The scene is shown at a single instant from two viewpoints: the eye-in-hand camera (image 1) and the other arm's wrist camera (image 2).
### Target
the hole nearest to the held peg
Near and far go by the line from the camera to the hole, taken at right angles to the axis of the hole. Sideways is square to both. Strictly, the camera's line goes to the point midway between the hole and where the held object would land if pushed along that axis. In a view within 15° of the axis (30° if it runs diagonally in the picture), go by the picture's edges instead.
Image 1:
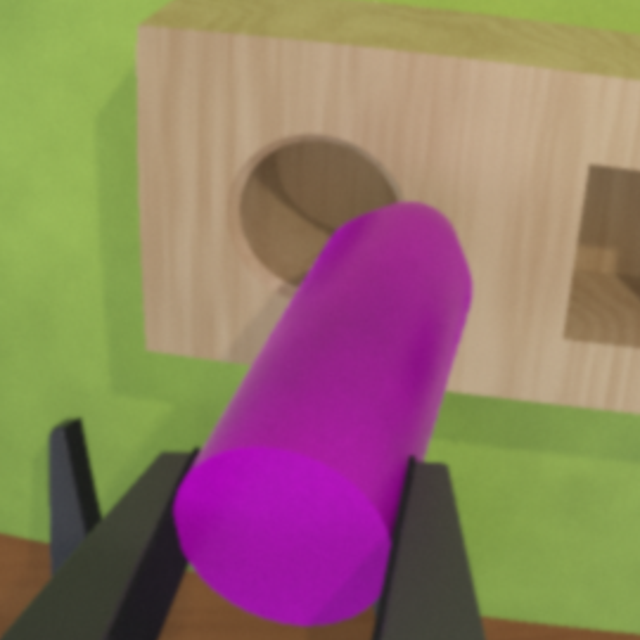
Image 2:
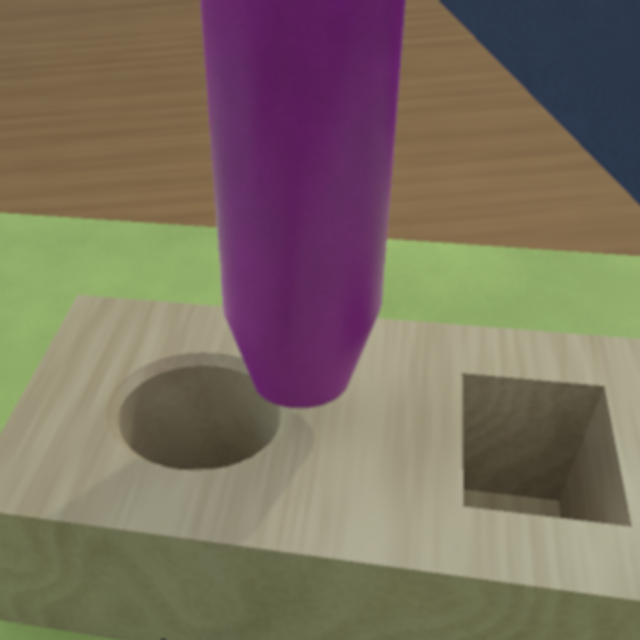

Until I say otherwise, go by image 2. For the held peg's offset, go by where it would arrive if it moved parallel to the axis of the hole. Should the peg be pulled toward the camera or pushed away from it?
pushed

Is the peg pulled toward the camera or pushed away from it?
pulled

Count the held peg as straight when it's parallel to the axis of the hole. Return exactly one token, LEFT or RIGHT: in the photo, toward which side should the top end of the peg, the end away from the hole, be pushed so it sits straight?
RIGHT

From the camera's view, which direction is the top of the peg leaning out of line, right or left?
Left

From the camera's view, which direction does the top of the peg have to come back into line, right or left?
Right

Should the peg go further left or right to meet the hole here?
left

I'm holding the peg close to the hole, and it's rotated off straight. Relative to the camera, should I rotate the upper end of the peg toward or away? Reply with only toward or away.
toward

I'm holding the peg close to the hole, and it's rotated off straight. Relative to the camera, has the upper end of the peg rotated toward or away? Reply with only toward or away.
away
